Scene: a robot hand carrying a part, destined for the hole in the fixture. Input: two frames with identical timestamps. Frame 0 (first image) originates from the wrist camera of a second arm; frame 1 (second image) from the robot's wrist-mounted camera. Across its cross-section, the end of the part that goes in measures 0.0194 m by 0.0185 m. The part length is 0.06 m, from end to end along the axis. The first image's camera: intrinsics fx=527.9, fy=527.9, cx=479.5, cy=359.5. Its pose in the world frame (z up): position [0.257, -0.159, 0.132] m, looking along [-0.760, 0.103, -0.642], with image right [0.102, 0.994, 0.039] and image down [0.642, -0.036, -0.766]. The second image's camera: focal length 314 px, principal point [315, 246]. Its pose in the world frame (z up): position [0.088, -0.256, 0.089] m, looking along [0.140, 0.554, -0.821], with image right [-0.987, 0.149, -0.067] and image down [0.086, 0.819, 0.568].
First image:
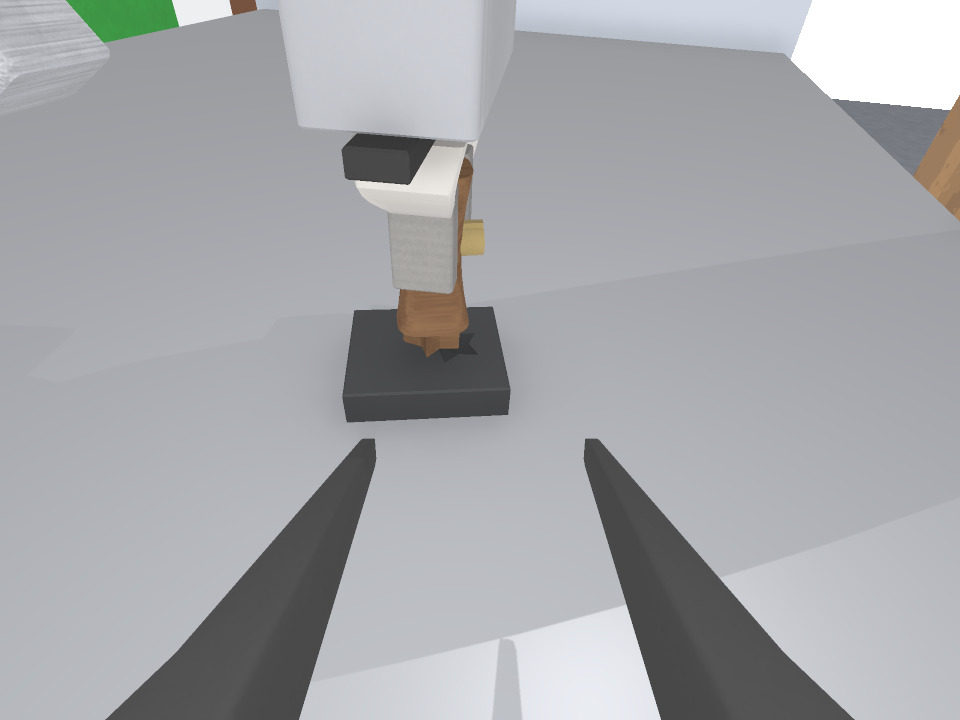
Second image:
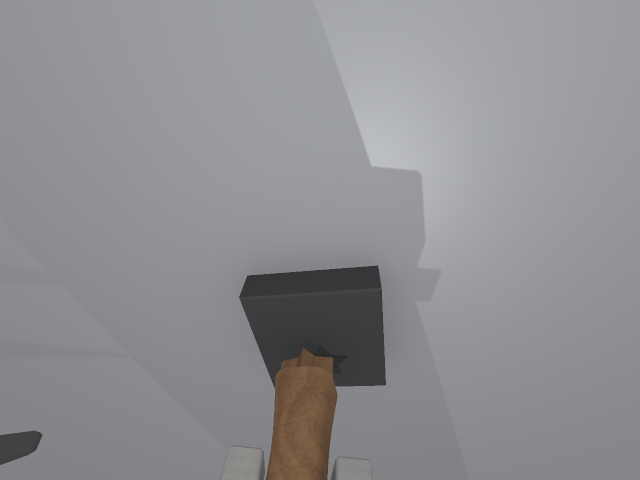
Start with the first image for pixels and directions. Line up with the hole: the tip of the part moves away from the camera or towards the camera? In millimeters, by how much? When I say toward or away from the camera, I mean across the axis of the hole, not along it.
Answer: Away, 4.5 mm
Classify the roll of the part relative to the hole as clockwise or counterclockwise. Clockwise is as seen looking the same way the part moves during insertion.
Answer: Counterclockwise
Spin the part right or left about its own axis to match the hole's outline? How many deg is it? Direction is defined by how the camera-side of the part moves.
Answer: Left, 3°
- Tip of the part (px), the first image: [433, 339]
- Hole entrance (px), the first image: [452, 344]
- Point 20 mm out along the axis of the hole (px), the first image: [452, 297]
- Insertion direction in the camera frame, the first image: [-0.04, 0.77, 0.64]
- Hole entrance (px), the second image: [323, 362]
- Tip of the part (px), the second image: [309, 364]
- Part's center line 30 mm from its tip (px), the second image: [300, 453]
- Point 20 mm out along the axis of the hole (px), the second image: [320, 412]
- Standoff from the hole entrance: 5.5 mm
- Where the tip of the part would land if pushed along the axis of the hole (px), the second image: [310, 351]
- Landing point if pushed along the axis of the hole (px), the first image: [433, 352]
